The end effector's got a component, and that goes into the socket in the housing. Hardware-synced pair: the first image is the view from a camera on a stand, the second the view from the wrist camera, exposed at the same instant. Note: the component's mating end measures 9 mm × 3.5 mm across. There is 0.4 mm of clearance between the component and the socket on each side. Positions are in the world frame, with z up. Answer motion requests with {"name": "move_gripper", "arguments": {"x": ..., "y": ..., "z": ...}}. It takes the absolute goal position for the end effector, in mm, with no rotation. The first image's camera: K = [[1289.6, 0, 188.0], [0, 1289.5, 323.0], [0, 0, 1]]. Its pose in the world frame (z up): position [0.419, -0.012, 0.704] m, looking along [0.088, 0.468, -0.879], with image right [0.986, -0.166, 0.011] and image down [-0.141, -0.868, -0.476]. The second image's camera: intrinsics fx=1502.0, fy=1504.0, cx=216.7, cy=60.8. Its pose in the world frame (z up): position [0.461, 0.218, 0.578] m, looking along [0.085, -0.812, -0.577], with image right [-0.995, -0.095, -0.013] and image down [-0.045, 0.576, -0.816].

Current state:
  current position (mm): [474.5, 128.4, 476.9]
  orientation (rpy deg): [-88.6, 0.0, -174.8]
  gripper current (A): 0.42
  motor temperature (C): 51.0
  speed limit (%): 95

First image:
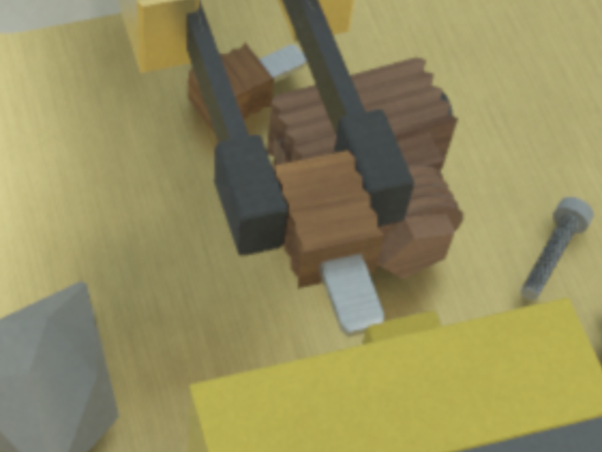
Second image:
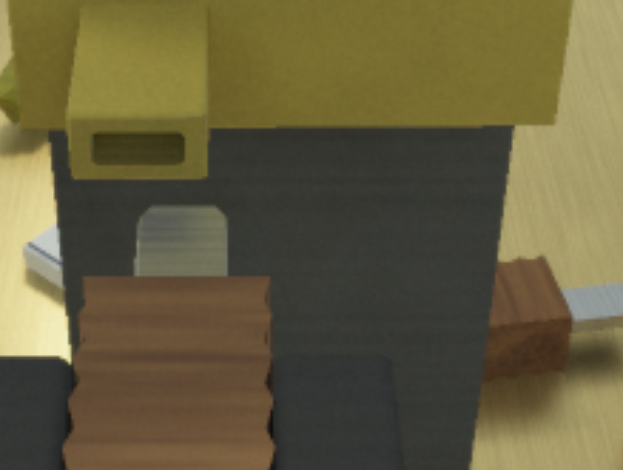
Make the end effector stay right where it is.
{"name": "move_gripper", "arguments": {"x": 474.5, "y": 128.4, "z": 476.9}}
